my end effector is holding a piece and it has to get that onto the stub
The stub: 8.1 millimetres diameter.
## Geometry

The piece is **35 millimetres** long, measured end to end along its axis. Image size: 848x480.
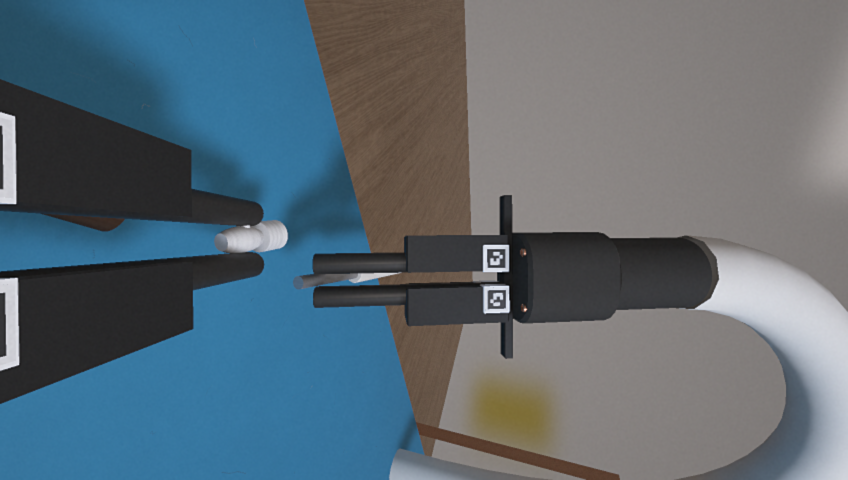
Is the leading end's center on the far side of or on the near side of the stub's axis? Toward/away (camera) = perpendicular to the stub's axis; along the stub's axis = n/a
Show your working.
Leading end at (276, 234), stub at (298, 282)
Gap along the axis ≈ 12.6 mm
Pushed straight on, it lands at (293, 234)
Its miss has a component of 1.6 px to the far side
Scale that way ≈ 1.26 px/mm
Offset = 1.6 / 1.26 = 1.3 mm
So: far side
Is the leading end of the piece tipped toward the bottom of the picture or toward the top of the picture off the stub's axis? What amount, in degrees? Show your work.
Leading end at (276, 234)
30 mm back along its center line: (230, 241)
If it were straight, that would be at (225, 233)
The difference has a component of 7.6 px toward the bottom of the picture
At about 2.06 px/mm, that's 7.6 / 2.06 = 3.7 mm
Its rear end leans asin(3.7 / 30) = 7° that way, so its leading end points toward the top of the picture
So: up, 7 degrees
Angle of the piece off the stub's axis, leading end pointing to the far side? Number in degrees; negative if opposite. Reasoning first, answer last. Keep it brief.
If it were straight, the piece would be seen about 48° from end-on
It's seen about 43° from end-on
Its rear end leans 48 - 43 = 5° to the near side, so its leading end points to the far side
So: 5
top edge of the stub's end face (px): (297, 276)
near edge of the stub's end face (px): (303, 282)
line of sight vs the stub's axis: 45 degrees
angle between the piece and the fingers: 18 degrees
